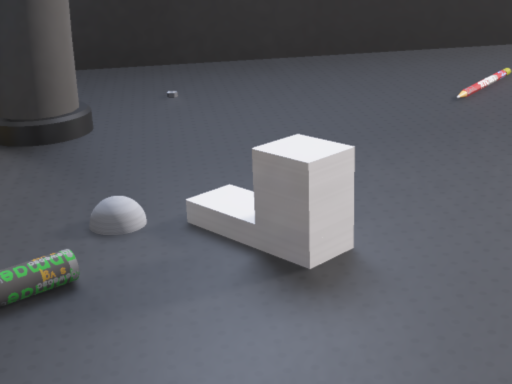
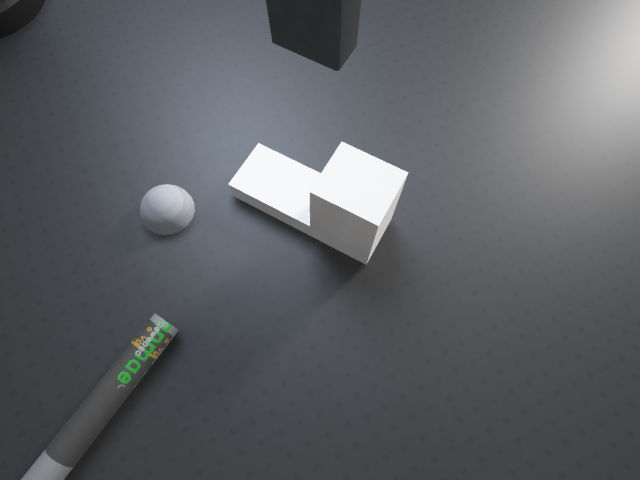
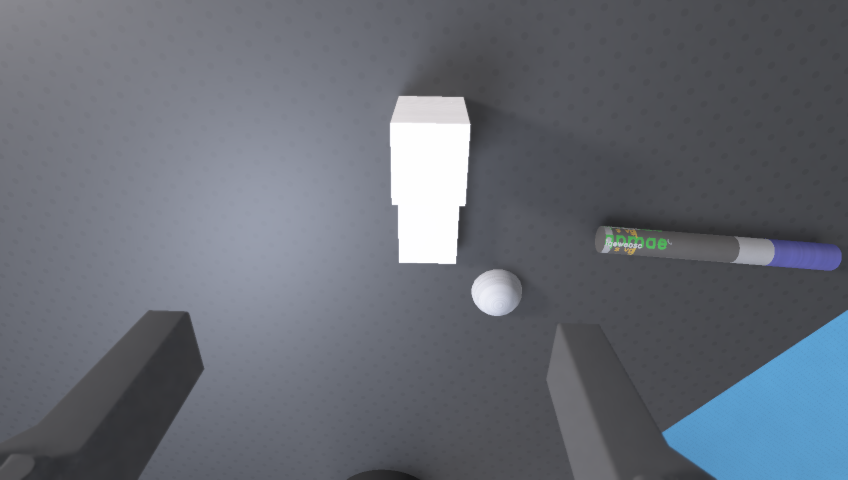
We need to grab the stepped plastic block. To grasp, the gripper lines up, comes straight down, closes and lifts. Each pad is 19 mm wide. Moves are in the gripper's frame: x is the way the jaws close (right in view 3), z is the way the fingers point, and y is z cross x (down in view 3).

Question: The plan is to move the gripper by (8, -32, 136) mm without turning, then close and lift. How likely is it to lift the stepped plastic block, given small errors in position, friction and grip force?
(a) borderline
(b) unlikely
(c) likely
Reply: a
